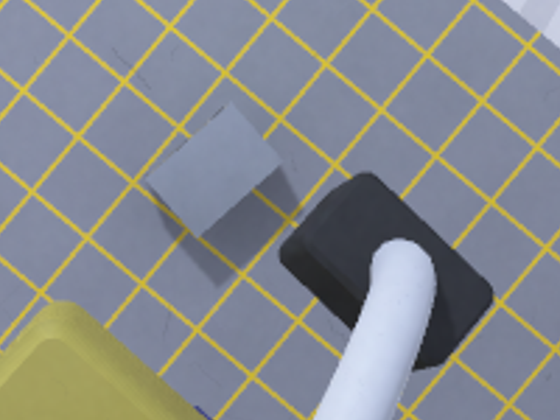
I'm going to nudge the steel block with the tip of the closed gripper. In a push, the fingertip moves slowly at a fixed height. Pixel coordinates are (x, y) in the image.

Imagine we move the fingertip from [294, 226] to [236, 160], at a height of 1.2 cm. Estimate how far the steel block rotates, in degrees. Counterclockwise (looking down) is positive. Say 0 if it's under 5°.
25
